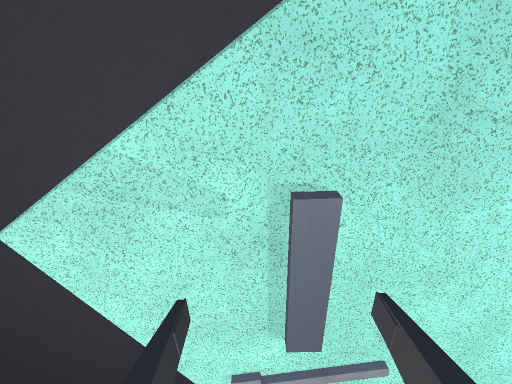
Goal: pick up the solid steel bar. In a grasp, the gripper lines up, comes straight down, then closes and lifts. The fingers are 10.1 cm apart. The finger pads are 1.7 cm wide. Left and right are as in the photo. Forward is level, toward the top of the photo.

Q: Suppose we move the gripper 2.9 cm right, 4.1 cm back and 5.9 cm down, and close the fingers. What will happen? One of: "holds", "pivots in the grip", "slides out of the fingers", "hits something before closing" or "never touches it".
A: holds

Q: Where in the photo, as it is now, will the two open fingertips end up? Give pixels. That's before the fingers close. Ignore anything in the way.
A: (246, 283) and (365, 279)

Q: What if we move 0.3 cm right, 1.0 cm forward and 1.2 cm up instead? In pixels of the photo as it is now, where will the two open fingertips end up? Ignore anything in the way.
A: (186, 316) and (395, 309)

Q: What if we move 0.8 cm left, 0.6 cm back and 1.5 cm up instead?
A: (166, 344) and (369, 337)

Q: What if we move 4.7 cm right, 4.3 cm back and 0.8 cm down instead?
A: (271, 344) and (425, 339)
